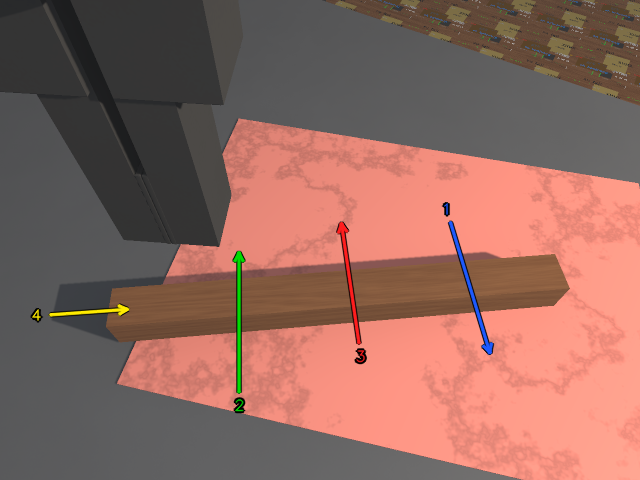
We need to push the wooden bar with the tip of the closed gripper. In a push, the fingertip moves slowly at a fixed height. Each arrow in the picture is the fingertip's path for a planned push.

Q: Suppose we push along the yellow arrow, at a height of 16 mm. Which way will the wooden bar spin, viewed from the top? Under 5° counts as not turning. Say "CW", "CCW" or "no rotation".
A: no rotation
